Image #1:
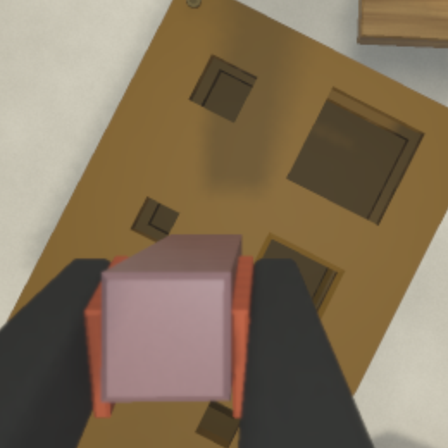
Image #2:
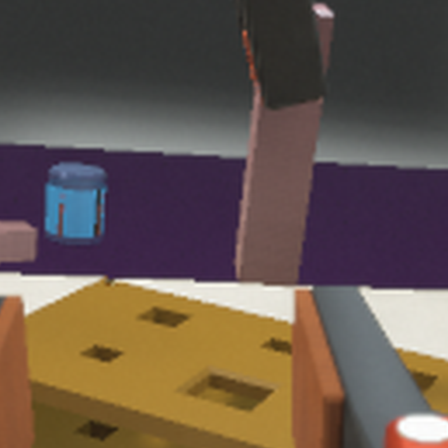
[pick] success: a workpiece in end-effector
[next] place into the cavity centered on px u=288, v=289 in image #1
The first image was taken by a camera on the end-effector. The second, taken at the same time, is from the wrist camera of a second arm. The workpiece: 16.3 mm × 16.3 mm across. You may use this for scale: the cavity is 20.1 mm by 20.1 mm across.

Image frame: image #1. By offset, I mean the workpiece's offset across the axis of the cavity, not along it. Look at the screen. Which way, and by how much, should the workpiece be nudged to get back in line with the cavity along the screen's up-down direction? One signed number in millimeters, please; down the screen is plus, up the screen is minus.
+9 mm

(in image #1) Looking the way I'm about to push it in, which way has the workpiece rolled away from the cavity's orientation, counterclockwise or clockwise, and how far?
Counterclockwise, 27°.

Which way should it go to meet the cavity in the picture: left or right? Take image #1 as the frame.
Right

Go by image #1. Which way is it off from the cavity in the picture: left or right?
Left

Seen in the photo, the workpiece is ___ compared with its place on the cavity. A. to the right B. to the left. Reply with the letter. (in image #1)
B

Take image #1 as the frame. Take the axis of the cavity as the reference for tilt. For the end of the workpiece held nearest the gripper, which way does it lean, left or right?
right

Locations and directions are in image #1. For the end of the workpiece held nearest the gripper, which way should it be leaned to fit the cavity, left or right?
left

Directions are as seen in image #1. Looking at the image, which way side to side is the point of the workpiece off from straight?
Left
